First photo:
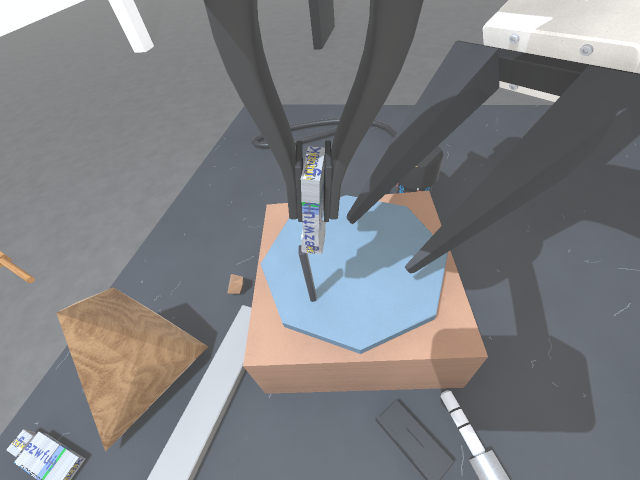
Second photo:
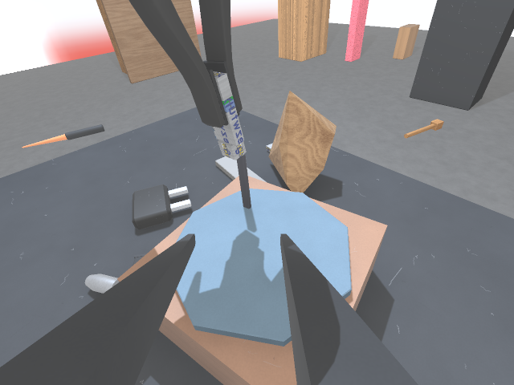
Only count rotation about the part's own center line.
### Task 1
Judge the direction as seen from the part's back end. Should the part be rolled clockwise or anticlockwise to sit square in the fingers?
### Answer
Anticlockwise
